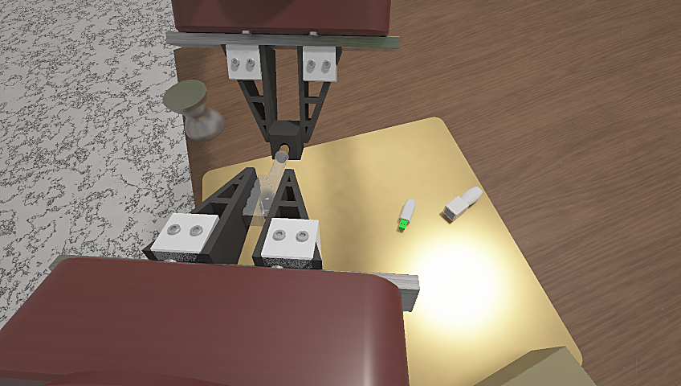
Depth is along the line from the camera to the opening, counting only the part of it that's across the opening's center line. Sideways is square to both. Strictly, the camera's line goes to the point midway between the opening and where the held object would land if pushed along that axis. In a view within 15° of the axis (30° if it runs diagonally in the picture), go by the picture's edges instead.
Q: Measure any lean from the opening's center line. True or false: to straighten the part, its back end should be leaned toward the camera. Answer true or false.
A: true
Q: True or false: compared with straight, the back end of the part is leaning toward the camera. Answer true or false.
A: false
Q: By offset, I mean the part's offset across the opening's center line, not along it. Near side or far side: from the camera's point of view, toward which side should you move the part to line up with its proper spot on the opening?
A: Far side
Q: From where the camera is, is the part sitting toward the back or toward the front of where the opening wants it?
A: front
